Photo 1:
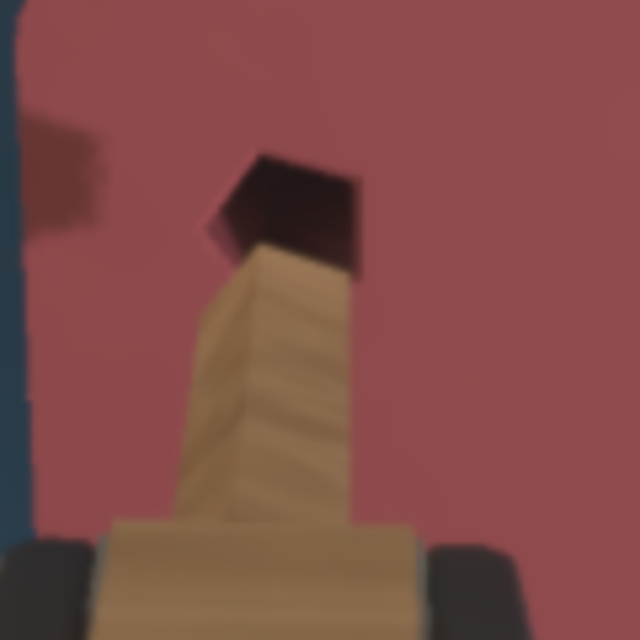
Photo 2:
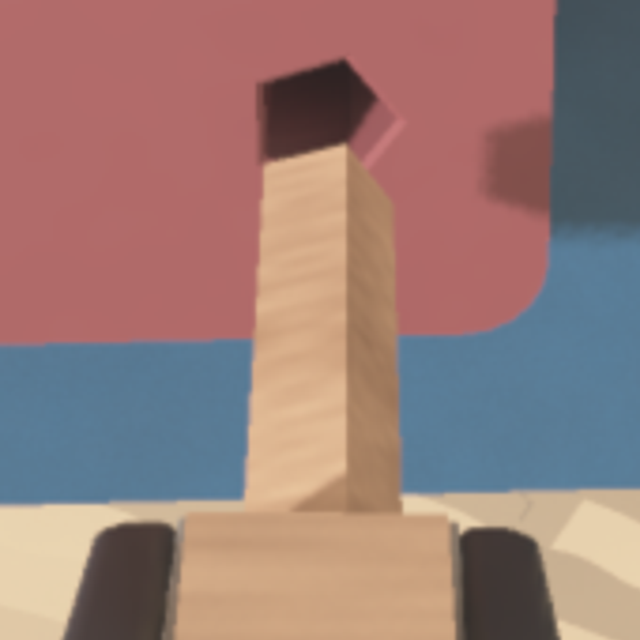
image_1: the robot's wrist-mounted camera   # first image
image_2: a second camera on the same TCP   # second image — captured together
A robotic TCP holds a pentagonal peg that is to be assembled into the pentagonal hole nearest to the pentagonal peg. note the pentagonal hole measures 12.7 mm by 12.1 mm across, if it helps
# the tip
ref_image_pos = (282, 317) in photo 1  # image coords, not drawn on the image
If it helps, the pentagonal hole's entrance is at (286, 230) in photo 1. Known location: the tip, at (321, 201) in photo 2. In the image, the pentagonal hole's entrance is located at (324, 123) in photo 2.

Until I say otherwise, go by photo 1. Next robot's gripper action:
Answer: Twist the pentagonal peg 3° counterclockwise, as seen from its rear end. Move the pentagonal peg 1.2 mm closer to the camera. Then guide it straight in.
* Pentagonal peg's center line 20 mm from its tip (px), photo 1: (274, 428)
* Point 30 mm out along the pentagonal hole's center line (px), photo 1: (279, 379)
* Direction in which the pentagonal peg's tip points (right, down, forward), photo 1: [-0.08, -0.25, 0.96]
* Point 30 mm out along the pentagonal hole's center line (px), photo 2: (317, 312)
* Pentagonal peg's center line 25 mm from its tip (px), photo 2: (318, 376)
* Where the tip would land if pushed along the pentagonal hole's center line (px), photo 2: (324, 111)
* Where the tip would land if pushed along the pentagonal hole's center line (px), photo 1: (285, 244)

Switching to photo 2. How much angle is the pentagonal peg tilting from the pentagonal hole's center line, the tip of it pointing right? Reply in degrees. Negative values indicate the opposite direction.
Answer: 0

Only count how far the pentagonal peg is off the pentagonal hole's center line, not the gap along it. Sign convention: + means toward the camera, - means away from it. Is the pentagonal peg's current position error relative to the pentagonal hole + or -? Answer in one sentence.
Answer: The error is +.

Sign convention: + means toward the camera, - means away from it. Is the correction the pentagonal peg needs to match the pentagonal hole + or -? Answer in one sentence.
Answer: The correction is -.
